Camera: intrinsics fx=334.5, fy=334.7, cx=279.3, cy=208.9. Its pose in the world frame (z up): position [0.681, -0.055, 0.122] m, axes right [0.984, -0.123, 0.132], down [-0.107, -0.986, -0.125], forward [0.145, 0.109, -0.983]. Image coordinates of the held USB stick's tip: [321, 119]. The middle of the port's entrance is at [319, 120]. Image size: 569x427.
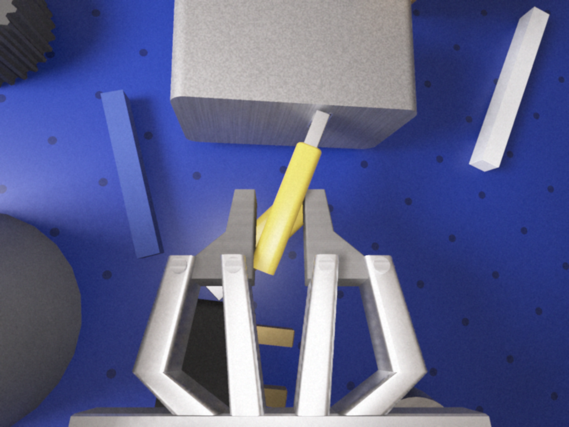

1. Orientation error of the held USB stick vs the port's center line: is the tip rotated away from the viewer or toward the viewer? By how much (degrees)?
3° away

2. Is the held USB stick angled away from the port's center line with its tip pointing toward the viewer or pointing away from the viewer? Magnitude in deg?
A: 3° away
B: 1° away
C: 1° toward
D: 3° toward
A

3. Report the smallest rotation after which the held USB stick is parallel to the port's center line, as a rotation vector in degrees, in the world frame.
[-2, 0, 21]

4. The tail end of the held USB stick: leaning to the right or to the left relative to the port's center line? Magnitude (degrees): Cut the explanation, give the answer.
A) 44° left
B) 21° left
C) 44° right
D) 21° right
B

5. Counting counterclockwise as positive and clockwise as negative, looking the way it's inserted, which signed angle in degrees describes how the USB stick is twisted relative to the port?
8°

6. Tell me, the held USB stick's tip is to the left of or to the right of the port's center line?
right

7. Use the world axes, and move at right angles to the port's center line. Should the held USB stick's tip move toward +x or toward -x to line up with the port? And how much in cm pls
0.0 cm

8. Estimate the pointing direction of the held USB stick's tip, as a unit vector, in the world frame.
[0.47, 0.88, 0.04]

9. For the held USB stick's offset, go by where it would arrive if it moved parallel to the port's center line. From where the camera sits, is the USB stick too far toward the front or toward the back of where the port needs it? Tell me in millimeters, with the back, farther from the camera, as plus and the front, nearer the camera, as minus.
-3 mm

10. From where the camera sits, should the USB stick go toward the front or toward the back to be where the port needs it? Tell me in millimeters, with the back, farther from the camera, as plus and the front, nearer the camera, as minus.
+3 mm

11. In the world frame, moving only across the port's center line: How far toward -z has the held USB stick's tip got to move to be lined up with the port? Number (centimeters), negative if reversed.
0.4
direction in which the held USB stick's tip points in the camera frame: [0.36, -0.92, 0.13]
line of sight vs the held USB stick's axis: 66°

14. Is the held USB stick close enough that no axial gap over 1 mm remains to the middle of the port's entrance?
yes
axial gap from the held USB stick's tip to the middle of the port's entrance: 0.1 cm
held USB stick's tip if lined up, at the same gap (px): [319, 123]
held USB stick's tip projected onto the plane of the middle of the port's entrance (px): [321, 116]
